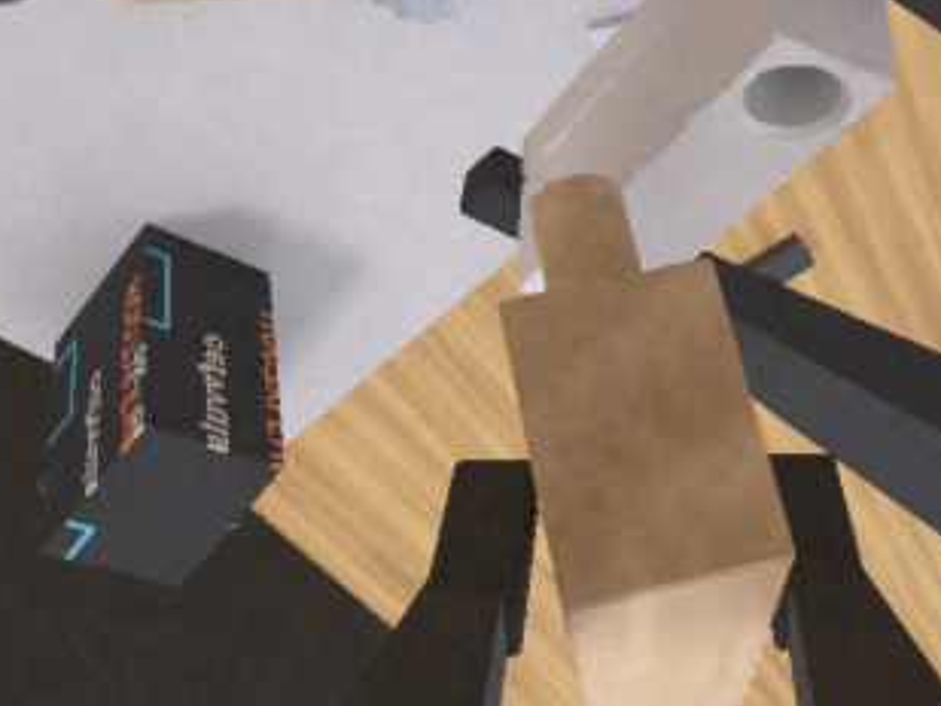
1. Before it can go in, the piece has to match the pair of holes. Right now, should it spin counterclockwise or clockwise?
clockwise
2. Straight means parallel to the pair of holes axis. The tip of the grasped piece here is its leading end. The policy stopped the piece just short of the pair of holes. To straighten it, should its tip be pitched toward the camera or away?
Its tip should be pitched away from the camera.
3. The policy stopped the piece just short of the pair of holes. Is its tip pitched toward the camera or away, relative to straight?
Its tip is pitched toward the camera.
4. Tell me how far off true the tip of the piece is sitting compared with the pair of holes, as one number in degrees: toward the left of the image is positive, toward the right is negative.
12°
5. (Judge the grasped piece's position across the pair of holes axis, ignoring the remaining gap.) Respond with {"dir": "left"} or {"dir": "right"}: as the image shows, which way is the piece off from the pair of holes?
{"dir": "left"}
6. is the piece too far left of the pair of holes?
yes
